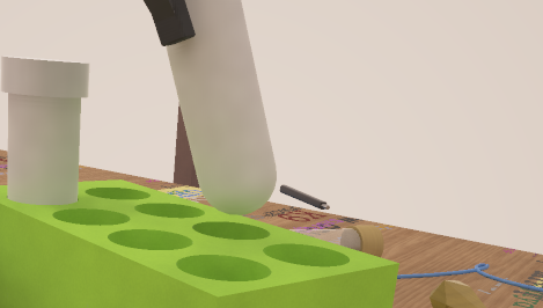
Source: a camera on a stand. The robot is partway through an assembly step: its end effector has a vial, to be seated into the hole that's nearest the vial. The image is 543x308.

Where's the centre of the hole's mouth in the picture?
[231, 230]
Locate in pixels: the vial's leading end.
[245, 212]
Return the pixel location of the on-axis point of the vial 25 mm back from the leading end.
[230, 143]
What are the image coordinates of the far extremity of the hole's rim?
[232, 222]
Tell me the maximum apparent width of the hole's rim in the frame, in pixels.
78
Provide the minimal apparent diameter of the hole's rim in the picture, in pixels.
17
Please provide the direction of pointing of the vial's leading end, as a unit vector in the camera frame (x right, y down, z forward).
[0.23, 0.93, 0.27]
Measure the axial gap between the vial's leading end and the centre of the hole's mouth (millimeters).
7.4
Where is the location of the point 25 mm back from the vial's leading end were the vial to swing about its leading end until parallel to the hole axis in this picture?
[252, 141]
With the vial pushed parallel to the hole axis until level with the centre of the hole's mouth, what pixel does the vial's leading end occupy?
[243, 233]
